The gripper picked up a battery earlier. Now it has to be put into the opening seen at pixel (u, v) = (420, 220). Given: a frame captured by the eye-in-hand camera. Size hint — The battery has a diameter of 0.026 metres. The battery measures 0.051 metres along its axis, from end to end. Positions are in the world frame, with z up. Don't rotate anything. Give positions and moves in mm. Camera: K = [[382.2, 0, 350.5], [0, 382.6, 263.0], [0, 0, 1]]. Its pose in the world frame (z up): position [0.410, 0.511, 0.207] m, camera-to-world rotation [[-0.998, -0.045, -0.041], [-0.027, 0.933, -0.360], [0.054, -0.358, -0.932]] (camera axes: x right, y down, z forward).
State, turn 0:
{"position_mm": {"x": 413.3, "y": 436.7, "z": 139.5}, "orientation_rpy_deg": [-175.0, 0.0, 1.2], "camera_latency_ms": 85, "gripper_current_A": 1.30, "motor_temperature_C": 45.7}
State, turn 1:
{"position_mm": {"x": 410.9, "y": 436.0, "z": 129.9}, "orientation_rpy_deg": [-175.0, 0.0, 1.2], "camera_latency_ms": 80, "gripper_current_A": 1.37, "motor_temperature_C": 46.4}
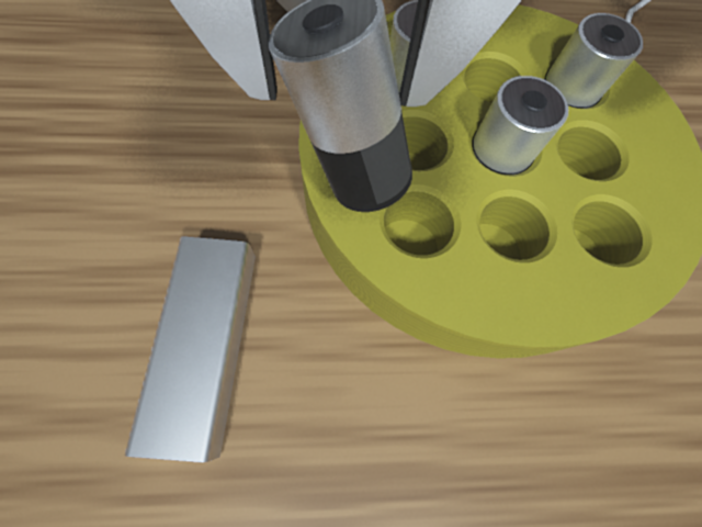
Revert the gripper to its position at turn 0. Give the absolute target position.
{"x": 413.3, "y": 436.7, "z": 139.5}
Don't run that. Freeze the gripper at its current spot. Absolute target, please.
{"x": 410.9, "y": 436.0, "z": 129.9}
